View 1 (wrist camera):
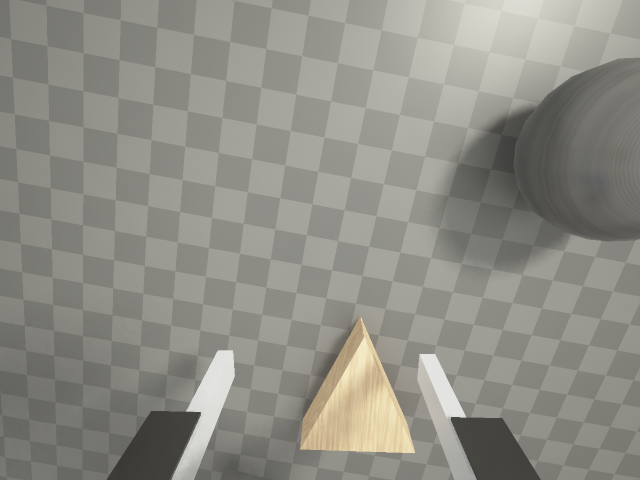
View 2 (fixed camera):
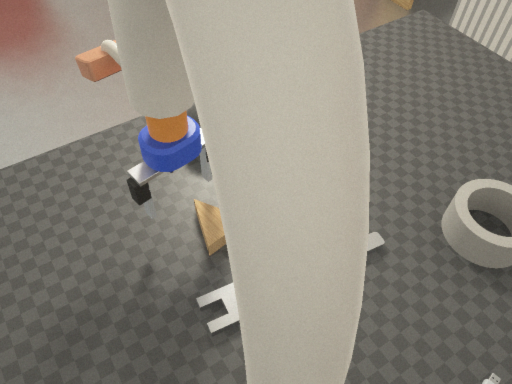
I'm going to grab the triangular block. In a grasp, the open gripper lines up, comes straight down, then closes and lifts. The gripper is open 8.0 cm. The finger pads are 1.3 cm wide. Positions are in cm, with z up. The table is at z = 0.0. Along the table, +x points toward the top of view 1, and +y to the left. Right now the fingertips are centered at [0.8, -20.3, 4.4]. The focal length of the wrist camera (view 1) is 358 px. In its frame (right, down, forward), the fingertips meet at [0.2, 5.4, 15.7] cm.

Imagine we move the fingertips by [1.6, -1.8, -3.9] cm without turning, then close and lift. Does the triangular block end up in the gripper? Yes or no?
No

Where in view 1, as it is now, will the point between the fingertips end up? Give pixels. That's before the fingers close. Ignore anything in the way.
[360, 293]
